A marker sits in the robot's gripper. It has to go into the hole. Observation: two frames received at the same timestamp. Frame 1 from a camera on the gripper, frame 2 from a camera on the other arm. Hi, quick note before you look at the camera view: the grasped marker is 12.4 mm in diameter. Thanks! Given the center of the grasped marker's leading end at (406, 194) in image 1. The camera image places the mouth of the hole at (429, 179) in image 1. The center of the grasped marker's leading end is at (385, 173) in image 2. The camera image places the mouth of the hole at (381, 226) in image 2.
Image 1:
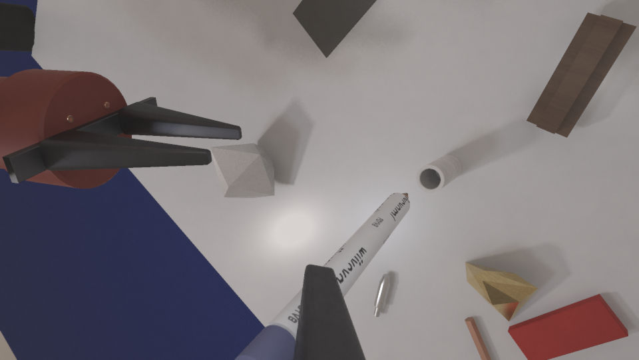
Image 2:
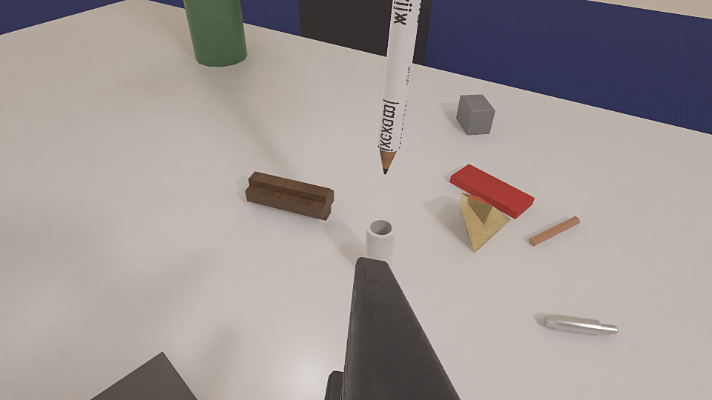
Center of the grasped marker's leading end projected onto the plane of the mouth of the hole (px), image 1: (430, 179)
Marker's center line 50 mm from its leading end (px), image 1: (378, 228)
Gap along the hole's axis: 40 mm
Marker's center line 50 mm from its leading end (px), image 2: (396, 85)
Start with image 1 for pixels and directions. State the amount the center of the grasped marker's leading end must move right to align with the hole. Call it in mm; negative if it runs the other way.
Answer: 0
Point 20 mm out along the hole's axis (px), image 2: (382, 201)
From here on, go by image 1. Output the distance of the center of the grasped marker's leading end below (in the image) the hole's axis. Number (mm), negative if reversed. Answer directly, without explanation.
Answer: 0
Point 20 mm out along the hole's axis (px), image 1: (418, 186)
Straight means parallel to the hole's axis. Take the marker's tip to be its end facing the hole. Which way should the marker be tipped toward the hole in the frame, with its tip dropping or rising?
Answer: dropping
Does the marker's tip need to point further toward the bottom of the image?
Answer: Yes
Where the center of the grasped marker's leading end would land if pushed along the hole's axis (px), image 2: (381, 226)
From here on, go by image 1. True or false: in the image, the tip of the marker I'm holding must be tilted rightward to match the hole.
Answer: True
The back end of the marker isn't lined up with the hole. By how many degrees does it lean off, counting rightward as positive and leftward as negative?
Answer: +7°
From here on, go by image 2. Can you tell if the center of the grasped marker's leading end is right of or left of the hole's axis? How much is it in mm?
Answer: 0 mm
